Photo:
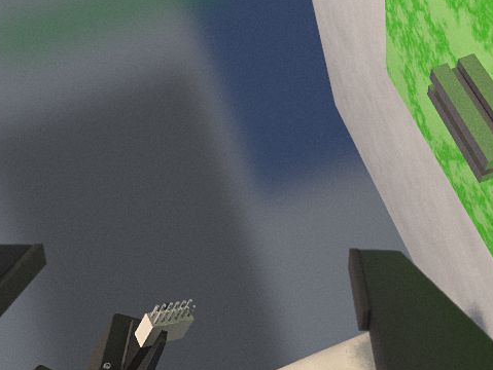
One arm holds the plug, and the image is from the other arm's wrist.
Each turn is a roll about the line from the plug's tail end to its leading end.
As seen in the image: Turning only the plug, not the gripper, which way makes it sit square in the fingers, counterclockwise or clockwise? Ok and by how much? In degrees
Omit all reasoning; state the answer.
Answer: Clockwise, 31°
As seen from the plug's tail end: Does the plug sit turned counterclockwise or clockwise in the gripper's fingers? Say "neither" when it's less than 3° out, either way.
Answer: Clockwise
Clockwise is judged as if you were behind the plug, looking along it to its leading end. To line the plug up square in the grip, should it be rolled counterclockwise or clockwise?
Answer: Counterclockwise
